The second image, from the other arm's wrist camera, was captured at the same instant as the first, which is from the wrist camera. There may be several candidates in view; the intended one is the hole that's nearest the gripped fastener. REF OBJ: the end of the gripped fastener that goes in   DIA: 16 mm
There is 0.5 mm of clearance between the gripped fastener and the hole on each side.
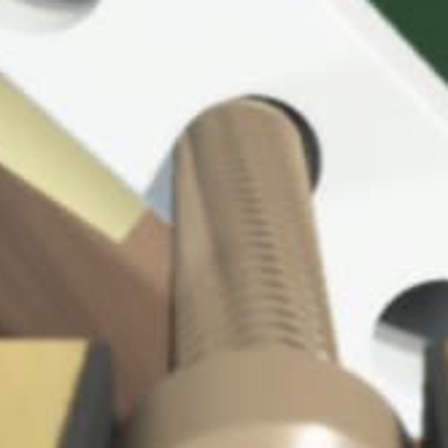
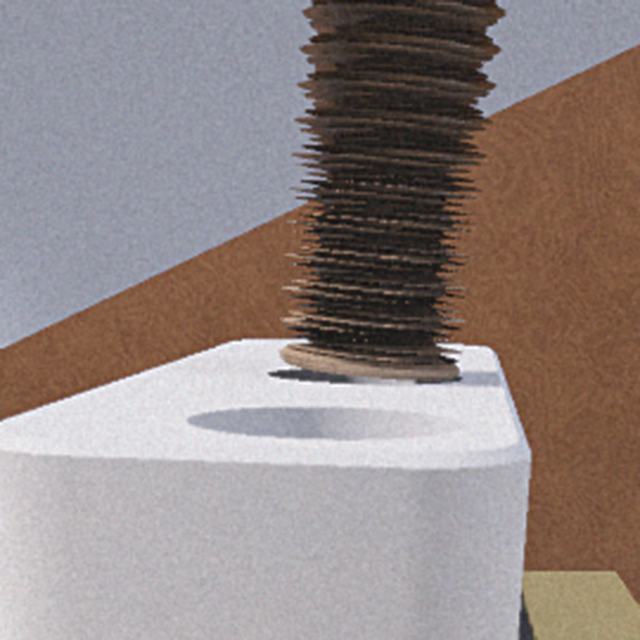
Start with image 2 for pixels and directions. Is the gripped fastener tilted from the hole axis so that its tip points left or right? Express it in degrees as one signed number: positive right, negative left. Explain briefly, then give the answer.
Tip at [368, 369]
20 mm back along its center line: [394, 111]
If it were straight, that would be at [376, 111]
The difference has a component of 17.9 px right
At about 12.53 px/mm, that's 17.9 / 12.53 = 1.4 mm
Its rear end leans asin(1.4 / 20) = 4° that way, so its tip points left
=> -4
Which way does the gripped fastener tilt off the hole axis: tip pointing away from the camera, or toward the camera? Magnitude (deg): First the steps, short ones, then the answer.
Tip at [368, 369]
20 mm back along its center line: [394, 111]
If it were straight, that would be at [376, 111]
The difference has a component of 0.2 px toward the camera
At about 1.38 px/mm, that's 0.2 / 1.38 = 0.1 mm
Its rear end leans asin(0.1 / 20) = 0° that way
=> 0 deg
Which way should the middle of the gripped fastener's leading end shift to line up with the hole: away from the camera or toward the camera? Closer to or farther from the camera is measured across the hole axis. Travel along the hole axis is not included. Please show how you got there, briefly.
Image 2: tip at [368, 369], hole at [364, 375]
Image 1: tip at [239, 159], hole at [251, 164]
Let g be the gap along the axis, d the offset away from image 2's camera, and s the offset to the right in image 2
s ≈ 0.3 mm
In image 2 it looks 0.5 mm out along the axis: 1.0 g + 0.08 d = 0.5
In image 1 it looks -0.9 mm out along the axis: 0.35 g + 0.77 d + 0.53 s = -0.9
Solving: g = 0.6 mm, d = -1.7 mm
=> Away
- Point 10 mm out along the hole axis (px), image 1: [259, 194]
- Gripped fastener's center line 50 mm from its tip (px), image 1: [254, 373]
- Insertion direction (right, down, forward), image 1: [-0.11, -0.52, 0.85]
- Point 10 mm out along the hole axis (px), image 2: [368, 253]
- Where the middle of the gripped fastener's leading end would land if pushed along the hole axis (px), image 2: [368, 377]
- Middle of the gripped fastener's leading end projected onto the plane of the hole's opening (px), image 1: [239, 157]
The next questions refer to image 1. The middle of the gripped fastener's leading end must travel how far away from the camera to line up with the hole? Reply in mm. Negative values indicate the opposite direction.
1.2
